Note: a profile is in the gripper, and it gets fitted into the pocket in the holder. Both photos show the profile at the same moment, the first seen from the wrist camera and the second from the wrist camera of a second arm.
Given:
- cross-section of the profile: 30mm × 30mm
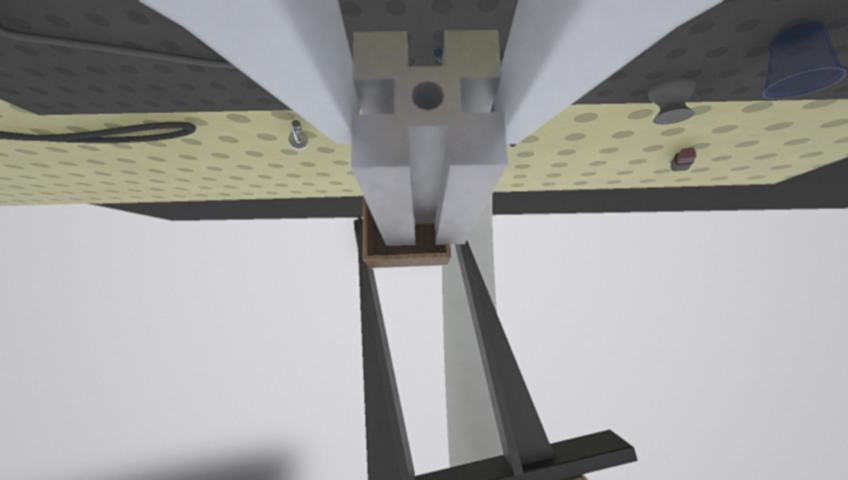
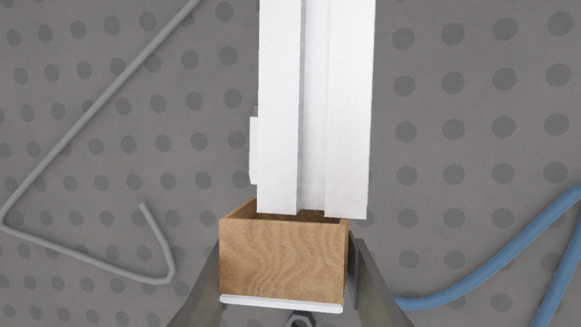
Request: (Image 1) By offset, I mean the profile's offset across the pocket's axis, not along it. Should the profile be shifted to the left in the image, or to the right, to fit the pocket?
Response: It should be shifted to the left.

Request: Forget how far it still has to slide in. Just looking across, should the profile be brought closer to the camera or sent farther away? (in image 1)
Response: closer

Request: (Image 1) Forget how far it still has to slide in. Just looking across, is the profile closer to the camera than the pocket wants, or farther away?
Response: farther away

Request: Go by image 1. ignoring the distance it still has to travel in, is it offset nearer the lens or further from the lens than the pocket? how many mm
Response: further from the lens, 3 mm
